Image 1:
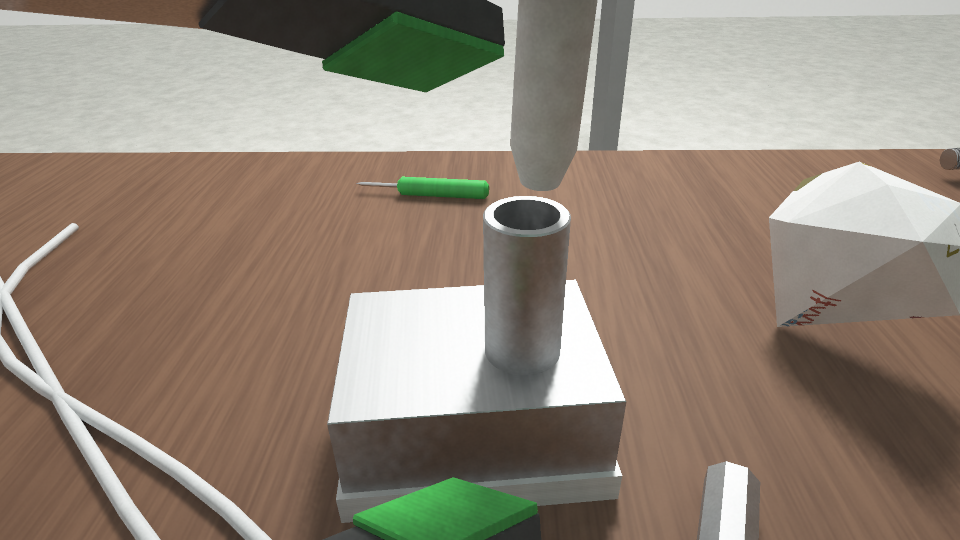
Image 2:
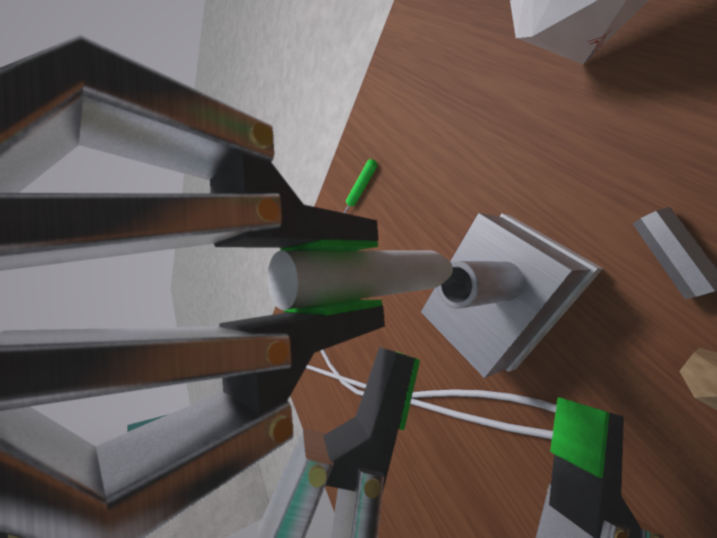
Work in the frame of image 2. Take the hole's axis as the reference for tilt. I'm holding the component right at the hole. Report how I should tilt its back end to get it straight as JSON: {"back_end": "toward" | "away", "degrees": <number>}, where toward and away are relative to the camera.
{"back_end": "away", "degrees": 5}
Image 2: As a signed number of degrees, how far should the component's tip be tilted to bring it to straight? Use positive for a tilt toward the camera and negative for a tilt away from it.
+5°
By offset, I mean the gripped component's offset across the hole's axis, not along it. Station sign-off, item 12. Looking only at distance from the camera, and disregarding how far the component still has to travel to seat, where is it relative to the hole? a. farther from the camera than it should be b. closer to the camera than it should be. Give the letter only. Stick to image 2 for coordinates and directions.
a
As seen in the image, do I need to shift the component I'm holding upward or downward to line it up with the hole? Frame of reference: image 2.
downward
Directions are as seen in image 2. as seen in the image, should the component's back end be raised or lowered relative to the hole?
it should be raised.
